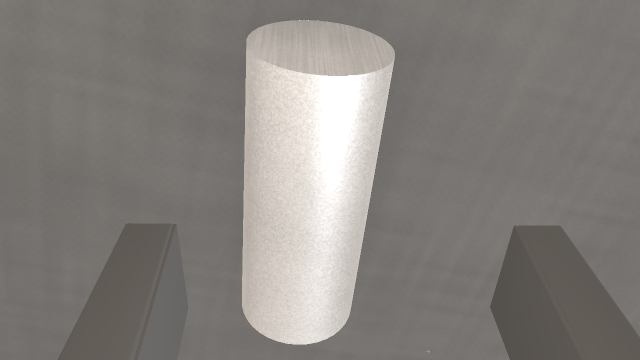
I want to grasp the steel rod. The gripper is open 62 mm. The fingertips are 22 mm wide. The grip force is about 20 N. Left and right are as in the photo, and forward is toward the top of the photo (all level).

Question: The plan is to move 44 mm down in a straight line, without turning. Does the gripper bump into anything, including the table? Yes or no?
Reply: No
